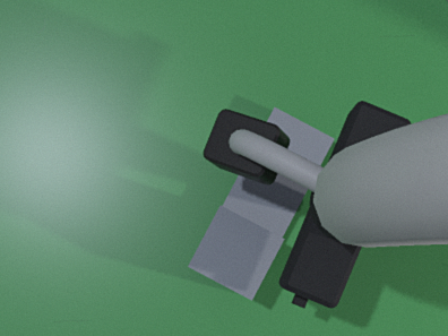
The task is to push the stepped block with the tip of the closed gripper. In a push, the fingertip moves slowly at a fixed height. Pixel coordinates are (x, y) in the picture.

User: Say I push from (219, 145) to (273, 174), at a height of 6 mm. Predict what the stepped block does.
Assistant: It slides, and turns clockwise by about 20° (seen from above).

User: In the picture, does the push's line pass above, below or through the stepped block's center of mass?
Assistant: Above it

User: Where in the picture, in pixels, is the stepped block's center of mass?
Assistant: (249, 227)

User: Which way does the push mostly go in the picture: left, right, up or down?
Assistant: right
